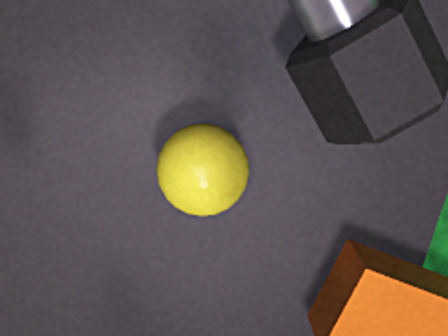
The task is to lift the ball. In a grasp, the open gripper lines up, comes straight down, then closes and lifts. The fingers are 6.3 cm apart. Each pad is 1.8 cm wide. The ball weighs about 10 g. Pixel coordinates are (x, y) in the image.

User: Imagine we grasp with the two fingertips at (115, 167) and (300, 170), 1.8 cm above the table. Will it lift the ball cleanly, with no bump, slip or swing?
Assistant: Yes.
